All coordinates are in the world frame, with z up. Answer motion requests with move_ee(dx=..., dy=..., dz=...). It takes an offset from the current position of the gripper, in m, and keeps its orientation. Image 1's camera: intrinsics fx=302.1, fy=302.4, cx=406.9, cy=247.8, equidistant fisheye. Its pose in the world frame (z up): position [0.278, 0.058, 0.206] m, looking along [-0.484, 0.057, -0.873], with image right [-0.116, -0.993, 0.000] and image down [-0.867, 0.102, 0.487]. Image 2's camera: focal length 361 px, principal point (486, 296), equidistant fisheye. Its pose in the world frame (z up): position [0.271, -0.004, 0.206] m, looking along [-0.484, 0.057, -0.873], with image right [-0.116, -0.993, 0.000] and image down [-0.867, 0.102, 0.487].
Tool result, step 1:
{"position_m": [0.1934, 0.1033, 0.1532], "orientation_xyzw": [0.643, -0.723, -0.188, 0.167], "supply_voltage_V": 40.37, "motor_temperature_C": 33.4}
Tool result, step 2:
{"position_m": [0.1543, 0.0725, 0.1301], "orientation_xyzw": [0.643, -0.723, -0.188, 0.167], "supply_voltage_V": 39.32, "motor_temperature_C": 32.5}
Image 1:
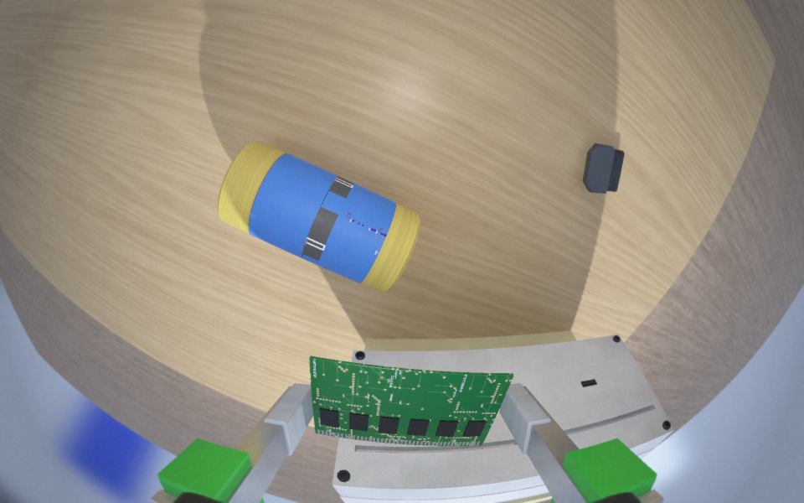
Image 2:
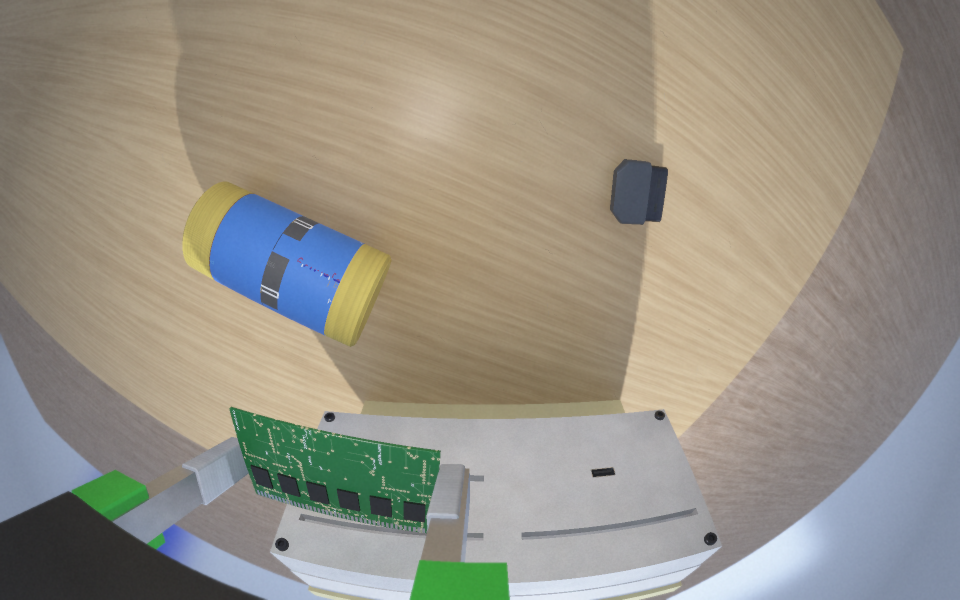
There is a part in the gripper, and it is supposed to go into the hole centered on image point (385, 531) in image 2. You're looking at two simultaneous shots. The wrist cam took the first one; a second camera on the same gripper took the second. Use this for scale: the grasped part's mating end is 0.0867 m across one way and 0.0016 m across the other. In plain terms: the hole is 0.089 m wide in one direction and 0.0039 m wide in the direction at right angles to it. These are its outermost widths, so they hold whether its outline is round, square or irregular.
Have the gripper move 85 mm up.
move_ee(dx=0.0000, dy=0.0000, dz=0.0850)

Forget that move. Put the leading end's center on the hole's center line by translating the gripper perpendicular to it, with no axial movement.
move_ee(dx=-0.0023, dy=-0.0200, dz=0.0003)
